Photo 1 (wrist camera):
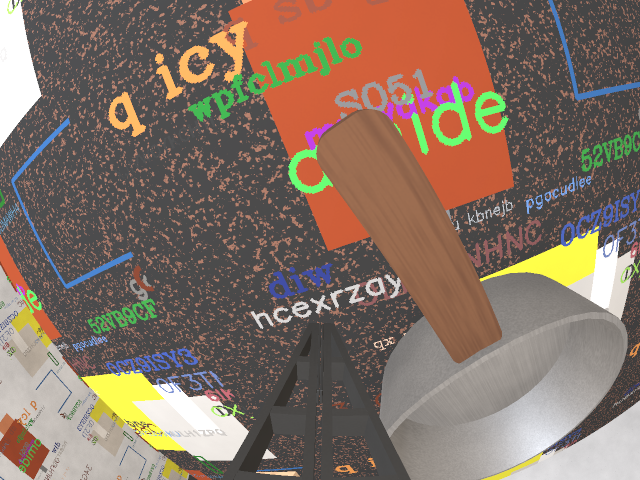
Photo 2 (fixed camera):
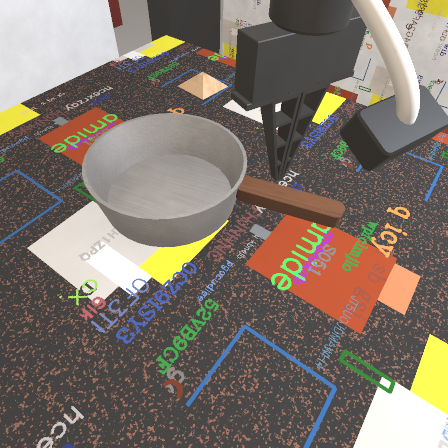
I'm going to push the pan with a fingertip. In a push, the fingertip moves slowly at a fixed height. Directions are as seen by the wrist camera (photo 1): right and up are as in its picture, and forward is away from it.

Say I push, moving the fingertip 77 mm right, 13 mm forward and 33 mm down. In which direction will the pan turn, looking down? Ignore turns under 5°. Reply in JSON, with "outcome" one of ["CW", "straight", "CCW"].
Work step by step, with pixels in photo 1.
The push goes from [321, 329] to [455, 370].
In photo 1, it goes mostly right.
The center of mass is at [493, 380]. Projected to the push's height, it's at [491, 376].
The push's line passes through the center of mass.
Pushing right, through the center of mass, slides it with almost no turn.
Answer: {"outcome": "straight"}

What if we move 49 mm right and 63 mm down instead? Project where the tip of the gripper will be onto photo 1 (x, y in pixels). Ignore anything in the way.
[410, 432]
